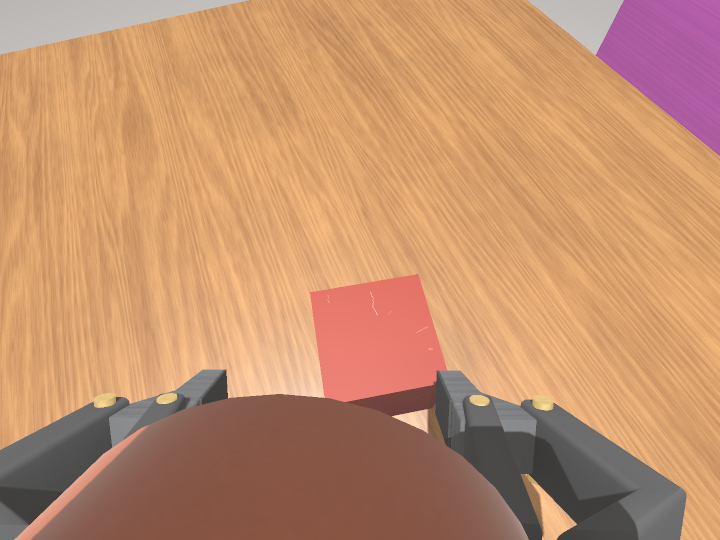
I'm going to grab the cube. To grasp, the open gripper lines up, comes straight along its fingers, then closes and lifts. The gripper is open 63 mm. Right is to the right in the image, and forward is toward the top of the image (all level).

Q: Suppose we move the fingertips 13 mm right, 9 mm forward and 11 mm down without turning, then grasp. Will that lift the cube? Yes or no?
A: Yes

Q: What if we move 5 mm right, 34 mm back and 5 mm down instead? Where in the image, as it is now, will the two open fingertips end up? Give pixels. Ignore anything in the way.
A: (230, 524) and (464, 526)

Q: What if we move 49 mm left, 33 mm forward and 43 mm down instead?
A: (157, 340) and (300, 340)

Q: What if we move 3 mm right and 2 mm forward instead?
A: (239, 383) and (445, 384)
